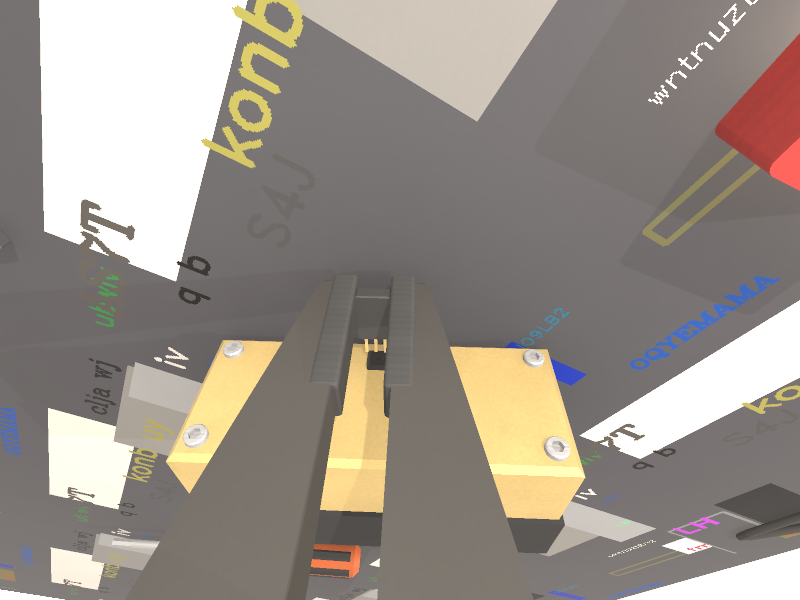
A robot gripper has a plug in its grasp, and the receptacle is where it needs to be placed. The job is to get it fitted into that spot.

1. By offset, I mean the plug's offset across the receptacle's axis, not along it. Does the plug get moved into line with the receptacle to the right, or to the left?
right
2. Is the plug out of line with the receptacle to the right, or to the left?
left
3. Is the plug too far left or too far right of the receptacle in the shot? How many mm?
Left, 2.6 mm
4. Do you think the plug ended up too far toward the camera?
No
